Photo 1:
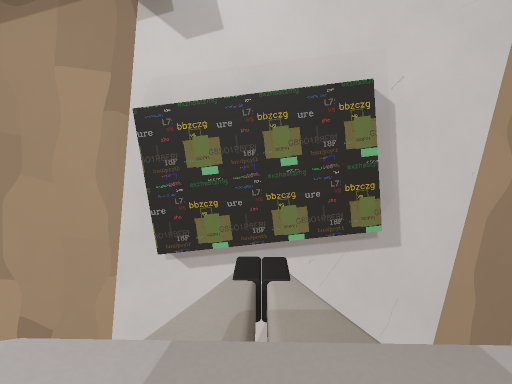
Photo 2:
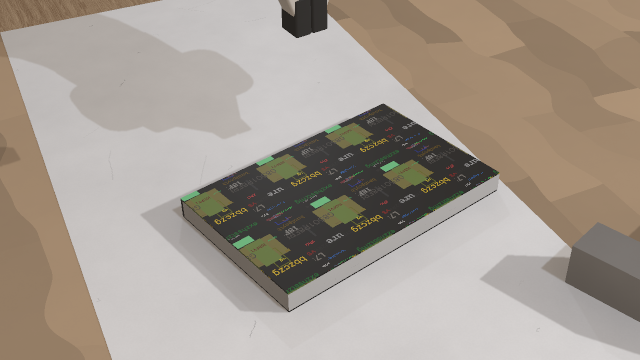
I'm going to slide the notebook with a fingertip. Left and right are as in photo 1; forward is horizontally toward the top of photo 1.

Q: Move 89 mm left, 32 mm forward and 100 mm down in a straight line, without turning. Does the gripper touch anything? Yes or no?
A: Yes
